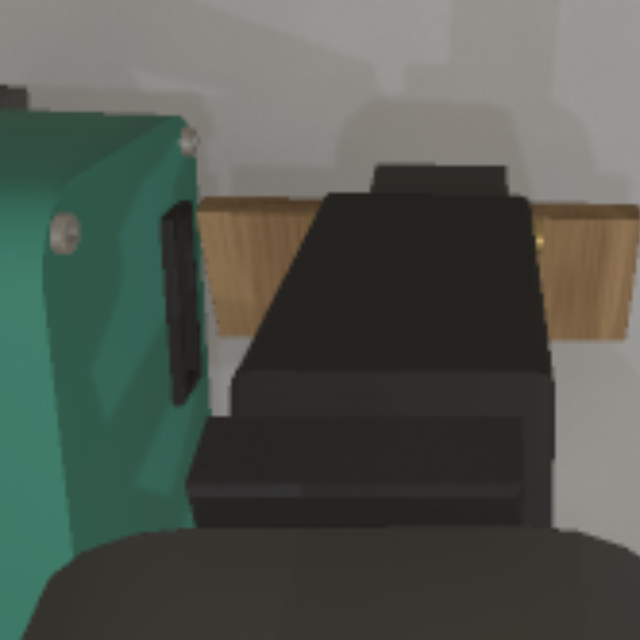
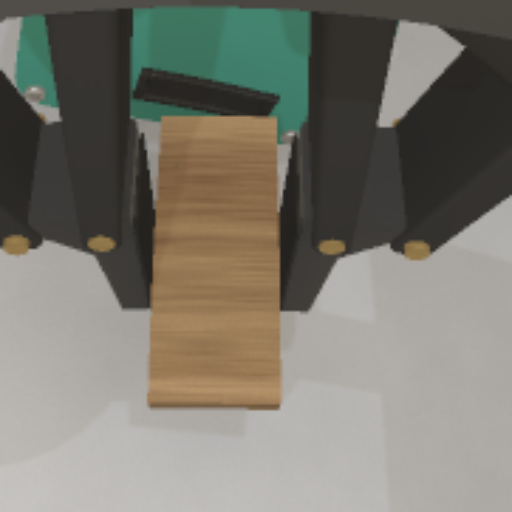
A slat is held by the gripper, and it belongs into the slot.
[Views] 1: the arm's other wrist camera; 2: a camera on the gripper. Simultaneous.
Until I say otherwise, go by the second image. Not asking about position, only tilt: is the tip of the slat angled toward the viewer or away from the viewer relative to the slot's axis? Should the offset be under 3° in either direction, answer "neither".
neither

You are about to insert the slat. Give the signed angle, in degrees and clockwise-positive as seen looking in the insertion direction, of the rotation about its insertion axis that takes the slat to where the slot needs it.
+17°

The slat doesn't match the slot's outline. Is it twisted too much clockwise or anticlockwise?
anticlockwise

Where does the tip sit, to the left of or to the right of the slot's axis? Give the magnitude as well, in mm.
3.4 mm right

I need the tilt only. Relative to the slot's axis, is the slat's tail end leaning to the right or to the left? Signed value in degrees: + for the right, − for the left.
0

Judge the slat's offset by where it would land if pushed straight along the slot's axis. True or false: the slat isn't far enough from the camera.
False

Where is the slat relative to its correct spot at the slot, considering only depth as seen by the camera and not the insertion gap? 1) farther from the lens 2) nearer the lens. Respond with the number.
1
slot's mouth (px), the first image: [188, 302]
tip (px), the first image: [211, 269]
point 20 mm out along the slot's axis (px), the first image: [307, 305]
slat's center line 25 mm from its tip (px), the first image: [357, 271]
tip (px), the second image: [218, 121]
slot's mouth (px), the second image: [205, 99]
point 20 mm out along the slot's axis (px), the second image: [202, 164]
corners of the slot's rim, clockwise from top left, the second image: [149, 81], [266, 104], [257, 118], [144, 95]
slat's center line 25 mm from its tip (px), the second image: [217, 204]
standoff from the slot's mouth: 2.9 mm
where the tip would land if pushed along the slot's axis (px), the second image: [219, 112]
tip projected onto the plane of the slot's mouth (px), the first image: [194, 268]
